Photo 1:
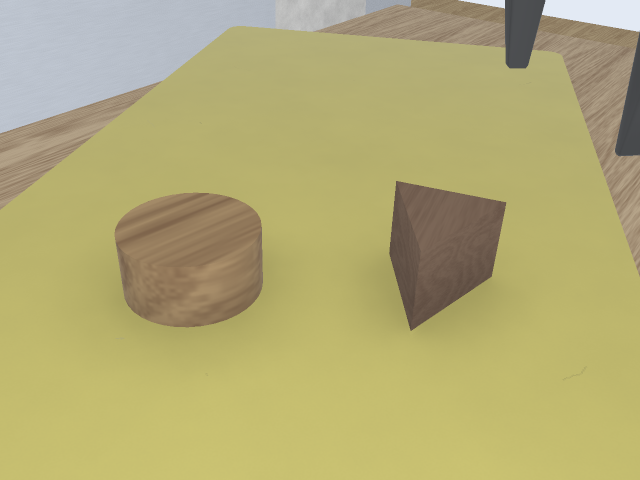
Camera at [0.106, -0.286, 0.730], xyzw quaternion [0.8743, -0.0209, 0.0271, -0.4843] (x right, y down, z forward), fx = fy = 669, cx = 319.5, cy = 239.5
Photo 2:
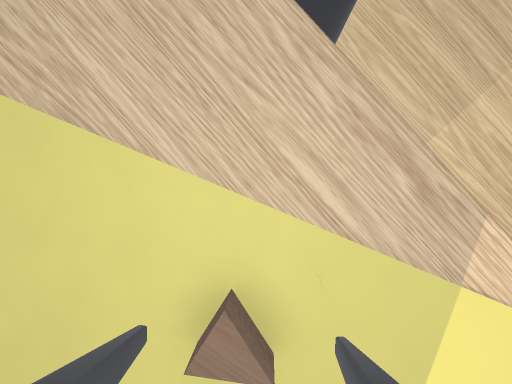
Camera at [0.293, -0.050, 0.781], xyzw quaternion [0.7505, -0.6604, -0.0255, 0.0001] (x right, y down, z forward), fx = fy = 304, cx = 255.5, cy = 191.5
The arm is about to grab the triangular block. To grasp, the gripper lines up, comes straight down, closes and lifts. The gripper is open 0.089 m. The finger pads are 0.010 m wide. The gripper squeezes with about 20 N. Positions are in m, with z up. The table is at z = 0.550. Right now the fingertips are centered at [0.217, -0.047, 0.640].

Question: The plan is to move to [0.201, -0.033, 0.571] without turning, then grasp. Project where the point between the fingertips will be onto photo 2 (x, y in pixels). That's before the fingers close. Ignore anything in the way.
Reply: [226, 308]

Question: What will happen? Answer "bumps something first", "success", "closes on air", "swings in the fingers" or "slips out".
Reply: slips out

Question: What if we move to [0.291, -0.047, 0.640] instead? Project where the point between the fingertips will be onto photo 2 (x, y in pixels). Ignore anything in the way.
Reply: [259, 185]

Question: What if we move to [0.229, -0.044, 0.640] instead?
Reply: [238, 315]
